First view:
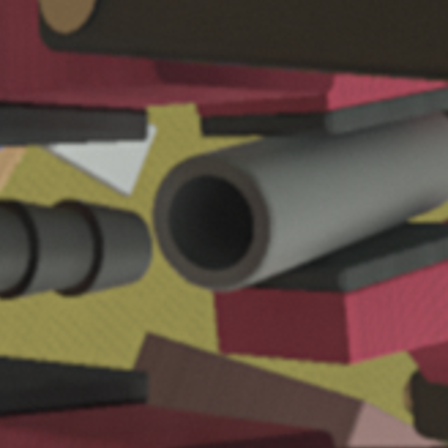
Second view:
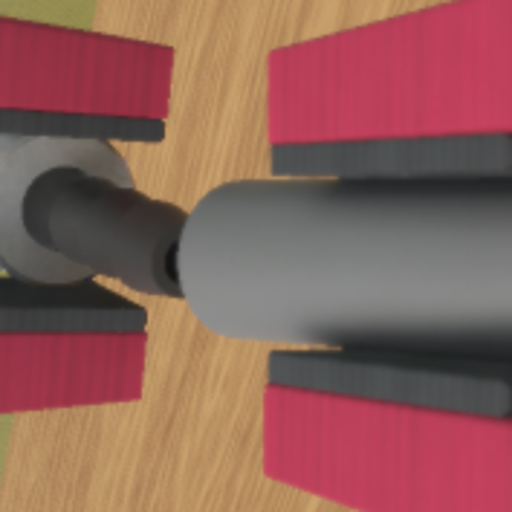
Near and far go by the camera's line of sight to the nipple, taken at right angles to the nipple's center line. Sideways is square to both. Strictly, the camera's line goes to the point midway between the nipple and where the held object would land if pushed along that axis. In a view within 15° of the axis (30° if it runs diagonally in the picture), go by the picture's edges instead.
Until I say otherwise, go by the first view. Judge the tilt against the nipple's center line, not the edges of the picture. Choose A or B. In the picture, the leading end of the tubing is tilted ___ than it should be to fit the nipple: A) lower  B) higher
A

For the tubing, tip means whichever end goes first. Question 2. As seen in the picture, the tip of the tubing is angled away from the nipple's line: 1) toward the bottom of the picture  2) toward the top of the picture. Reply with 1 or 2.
1

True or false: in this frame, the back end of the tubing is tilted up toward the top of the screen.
True

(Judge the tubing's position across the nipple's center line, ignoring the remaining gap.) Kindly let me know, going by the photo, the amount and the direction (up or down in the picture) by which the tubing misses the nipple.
Up, 2 mm

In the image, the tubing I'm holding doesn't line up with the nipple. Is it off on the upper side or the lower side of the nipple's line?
upper

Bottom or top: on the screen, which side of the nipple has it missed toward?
top

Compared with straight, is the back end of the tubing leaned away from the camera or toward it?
Away from the camera

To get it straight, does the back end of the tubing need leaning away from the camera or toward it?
Toward the camera

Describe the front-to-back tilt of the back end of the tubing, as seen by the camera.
Leaning away from the camera
